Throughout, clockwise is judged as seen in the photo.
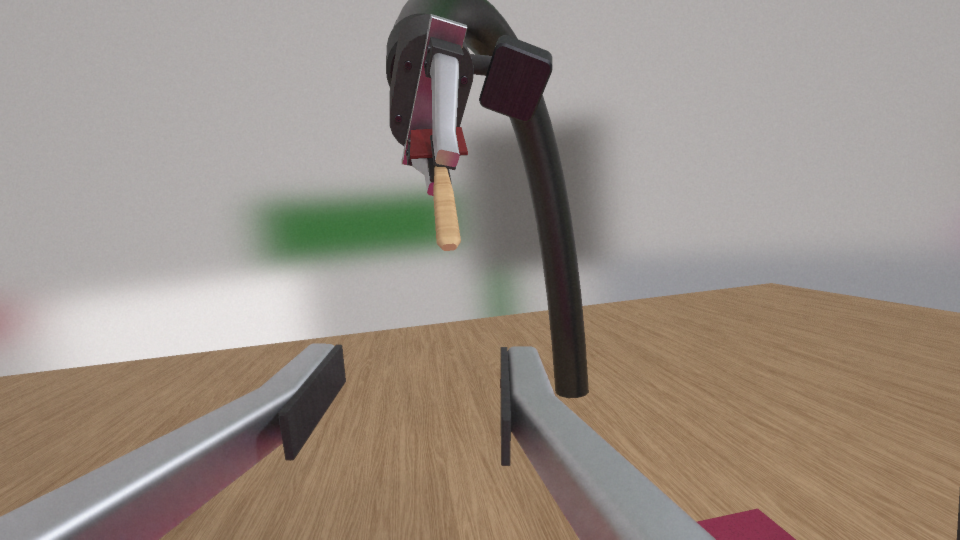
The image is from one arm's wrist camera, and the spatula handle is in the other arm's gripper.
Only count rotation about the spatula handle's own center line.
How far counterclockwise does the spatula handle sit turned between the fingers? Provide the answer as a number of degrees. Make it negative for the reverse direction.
+18
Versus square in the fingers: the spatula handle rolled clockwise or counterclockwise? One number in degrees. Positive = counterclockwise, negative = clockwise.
+18
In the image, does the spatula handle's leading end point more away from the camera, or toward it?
Toward
